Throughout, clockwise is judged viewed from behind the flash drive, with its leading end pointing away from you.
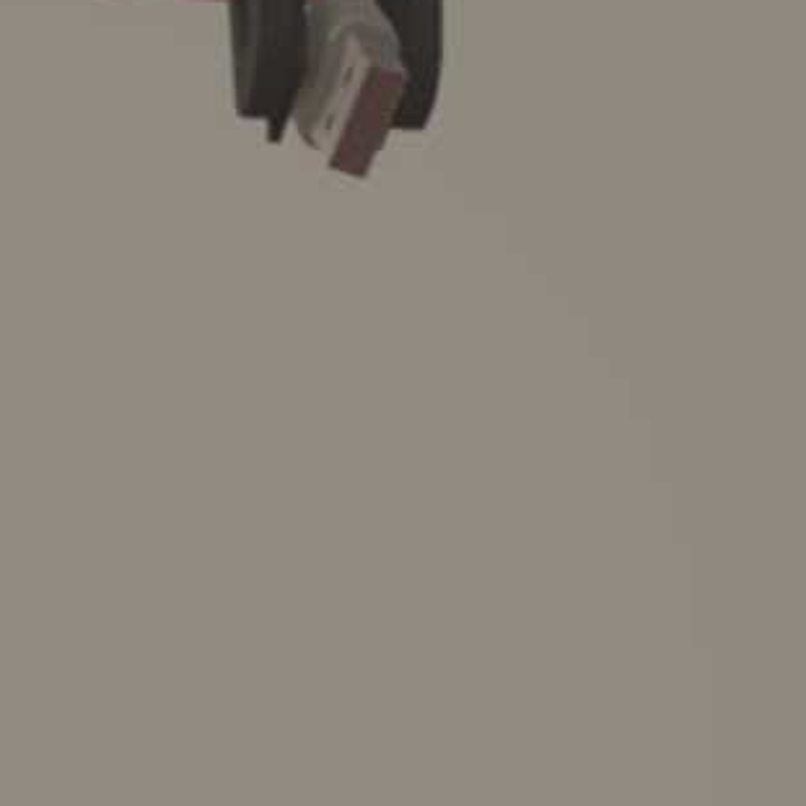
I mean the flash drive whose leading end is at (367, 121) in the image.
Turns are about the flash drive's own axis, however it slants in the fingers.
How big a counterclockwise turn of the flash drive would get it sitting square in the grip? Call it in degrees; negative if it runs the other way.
-14
